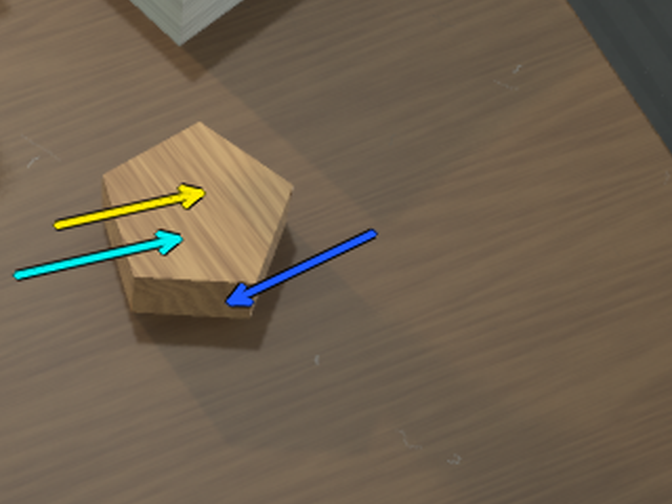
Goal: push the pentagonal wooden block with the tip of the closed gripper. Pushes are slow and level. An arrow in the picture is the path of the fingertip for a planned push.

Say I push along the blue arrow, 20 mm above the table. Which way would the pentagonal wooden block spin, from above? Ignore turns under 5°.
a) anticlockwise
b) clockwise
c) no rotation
b
